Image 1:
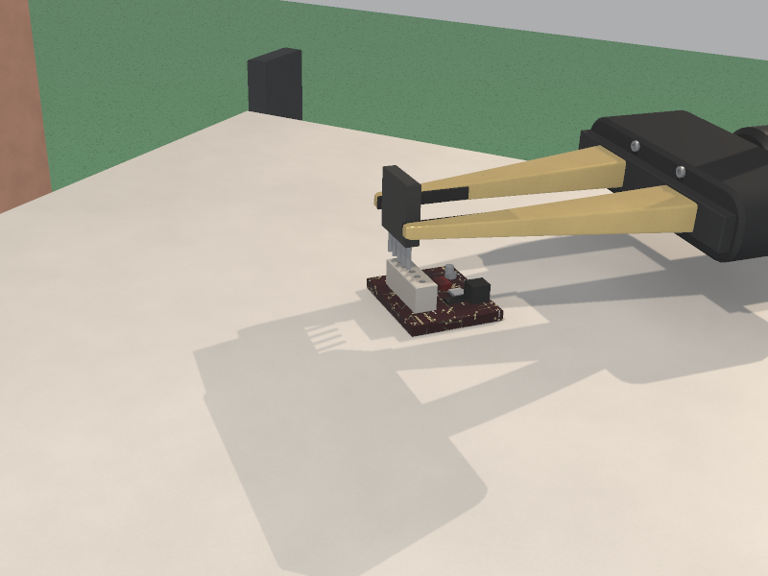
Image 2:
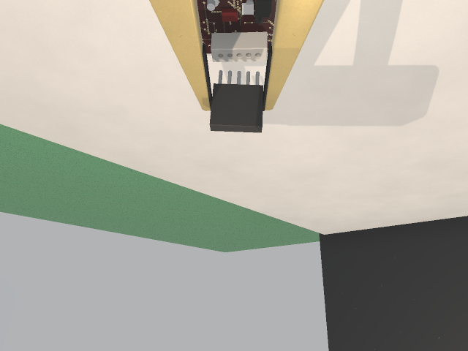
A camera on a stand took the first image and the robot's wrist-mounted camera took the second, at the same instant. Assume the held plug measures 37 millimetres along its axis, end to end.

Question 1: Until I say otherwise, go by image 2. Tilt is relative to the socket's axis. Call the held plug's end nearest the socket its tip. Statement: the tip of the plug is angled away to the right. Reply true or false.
true
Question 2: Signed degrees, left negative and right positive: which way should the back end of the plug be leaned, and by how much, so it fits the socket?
+2°
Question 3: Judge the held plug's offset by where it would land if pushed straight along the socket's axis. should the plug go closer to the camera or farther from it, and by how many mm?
closer to the camera, 5.8 mm
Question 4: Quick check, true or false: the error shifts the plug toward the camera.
False
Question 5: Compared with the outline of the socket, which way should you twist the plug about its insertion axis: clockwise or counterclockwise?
Twist it counterclockwise.
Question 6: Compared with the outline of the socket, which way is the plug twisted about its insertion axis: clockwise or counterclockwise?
It's twisted clockwise.
